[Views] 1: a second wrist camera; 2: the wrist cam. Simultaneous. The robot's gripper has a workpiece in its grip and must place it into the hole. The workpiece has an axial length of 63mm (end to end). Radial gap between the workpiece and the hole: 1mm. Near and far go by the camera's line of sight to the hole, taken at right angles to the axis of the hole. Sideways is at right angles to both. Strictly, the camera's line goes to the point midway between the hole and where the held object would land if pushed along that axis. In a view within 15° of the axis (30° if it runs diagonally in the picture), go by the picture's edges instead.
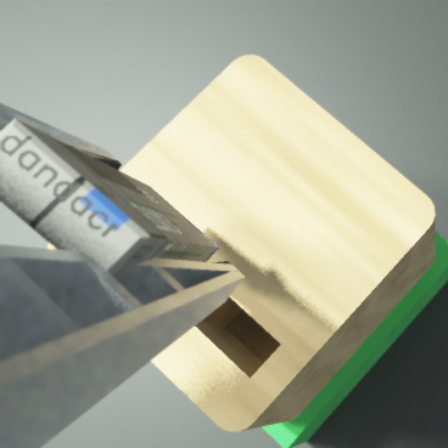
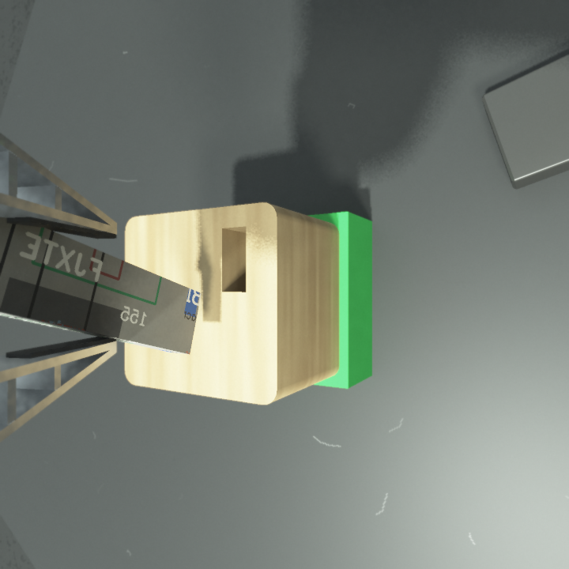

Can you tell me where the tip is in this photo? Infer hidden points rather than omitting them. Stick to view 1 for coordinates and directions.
[172, 230]
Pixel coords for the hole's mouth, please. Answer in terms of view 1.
[231, 329]
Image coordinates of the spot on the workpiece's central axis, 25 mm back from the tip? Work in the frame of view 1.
[143, 223]
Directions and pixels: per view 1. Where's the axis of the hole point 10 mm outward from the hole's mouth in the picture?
[215, 324]
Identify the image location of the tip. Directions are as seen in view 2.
[187, 323]
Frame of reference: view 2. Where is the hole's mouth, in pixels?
[233, 259]
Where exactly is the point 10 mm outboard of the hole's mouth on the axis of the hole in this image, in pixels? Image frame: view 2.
[211, 257]
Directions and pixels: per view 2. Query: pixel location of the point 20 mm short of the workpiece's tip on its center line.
[132, 305]
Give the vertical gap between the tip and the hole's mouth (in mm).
11
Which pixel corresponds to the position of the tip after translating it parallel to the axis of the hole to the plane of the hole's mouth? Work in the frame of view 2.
[214, 320]
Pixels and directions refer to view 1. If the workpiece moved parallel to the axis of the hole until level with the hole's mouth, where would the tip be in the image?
[194, 243]
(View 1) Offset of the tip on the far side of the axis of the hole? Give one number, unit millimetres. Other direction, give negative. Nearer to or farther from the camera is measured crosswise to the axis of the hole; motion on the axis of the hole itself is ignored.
+15
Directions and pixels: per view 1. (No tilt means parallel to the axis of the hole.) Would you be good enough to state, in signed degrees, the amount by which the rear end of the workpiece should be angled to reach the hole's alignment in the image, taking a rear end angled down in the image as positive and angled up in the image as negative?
-4.8°
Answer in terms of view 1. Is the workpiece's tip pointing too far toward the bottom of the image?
No
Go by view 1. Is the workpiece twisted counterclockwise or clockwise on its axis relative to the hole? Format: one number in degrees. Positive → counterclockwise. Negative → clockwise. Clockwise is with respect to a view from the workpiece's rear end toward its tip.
0.0
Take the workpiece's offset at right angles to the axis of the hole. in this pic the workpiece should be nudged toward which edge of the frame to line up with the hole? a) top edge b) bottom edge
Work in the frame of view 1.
b
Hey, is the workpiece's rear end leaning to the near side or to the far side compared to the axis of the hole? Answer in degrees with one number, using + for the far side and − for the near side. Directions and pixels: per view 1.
-15.1
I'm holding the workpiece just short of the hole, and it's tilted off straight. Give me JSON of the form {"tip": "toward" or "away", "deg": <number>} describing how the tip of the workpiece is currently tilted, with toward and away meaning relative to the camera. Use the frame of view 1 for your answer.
{"tip": "away", "deg": 15.1}
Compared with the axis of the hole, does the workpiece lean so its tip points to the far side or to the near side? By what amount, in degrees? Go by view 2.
0.6° to the far side
